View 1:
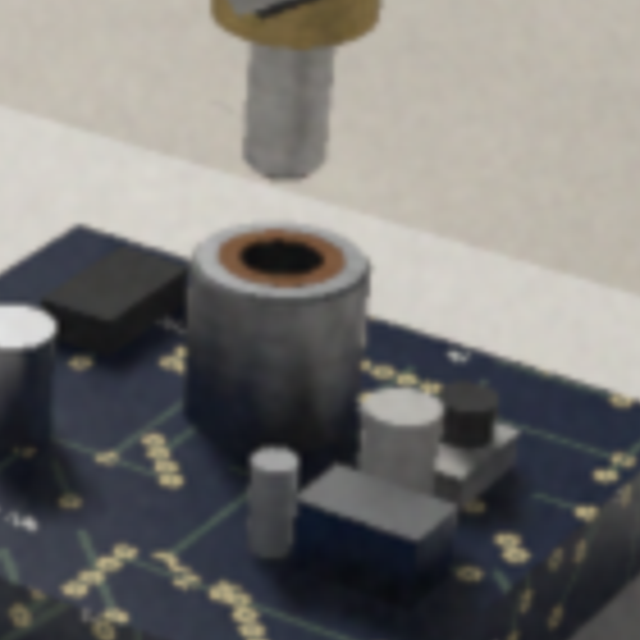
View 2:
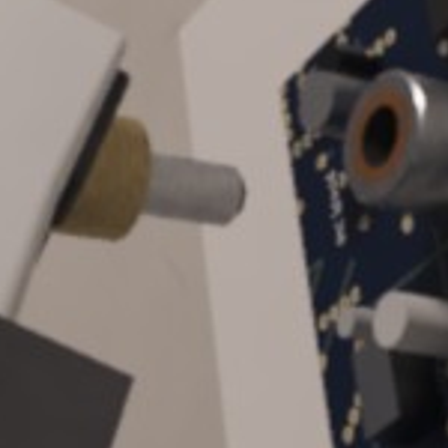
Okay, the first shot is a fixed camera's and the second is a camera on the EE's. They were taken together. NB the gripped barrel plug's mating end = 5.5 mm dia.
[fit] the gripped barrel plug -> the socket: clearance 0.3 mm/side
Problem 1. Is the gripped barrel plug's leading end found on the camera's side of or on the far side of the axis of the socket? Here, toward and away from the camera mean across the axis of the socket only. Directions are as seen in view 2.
Far side
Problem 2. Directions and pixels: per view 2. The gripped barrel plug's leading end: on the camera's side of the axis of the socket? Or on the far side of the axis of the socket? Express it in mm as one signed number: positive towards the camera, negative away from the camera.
-3.9
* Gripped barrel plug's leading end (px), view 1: (283, 167)
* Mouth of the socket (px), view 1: (281, 258)
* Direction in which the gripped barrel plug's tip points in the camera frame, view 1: [0.01, 0.79, 0.61]
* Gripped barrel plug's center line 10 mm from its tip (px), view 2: (133, 181)
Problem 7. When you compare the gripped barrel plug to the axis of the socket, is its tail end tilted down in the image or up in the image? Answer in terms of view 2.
Down
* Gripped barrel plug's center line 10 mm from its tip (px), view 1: (293, 26)
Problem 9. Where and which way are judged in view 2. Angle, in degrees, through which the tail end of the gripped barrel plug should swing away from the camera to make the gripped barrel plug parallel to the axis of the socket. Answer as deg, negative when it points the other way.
-1
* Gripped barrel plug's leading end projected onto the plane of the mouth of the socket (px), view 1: (272, 318)
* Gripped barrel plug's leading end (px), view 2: (235, 197)
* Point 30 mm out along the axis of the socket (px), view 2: (81, 63)
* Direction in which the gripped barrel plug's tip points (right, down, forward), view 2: [0.80, 0.17, 0.58]
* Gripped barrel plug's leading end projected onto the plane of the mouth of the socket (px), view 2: (337, 219)
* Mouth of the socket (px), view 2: (380, 136)
